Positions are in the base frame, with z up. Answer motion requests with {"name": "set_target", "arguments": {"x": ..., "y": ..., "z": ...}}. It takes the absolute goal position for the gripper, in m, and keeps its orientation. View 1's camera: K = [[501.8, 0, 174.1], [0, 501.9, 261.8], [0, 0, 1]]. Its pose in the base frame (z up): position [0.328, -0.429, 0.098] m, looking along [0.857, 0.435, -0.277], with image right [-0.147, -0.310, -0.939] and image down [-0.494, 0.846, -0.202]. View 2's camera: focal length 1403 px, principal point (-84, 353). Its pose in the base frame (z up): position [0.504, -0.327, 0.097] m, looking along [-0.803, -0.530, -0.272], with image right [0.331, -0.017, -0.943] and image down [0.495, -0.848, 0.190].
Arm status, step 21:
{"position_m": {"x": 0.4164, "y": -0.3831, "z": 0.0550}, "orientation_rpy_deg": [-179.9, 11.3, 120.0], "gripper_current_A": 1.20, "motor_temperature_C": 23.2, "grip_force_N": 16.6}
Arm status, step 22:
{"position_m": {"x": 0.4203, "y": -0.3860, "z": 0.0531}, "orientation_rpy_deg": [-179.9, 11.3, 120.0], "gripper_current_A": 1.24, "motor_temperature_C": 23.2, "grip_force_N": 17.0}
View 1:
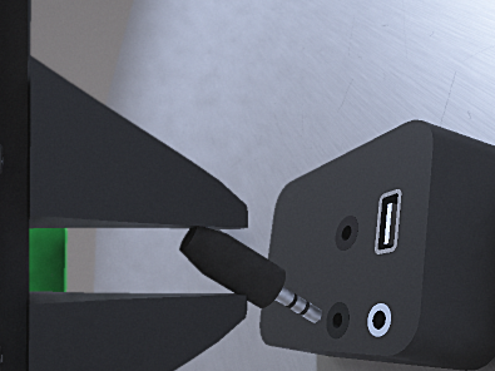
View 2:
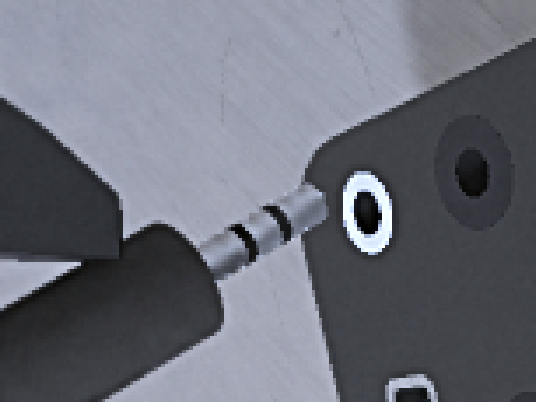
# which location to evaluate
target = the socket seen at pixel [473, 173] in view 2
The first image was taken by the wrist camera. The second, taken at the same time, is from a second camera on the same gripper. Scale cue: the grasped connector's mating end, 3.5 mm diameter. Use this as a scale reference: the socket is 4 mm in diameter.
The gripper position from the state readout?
{"x": 0.4203, "y": -0.3860, "z": 0.0531}
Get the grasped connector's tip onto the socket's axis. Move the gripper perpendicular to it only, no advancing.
{"name": "set_target", "arguments": {"x": 0.4263, "y": -0.3827, "z": 0.0531}}
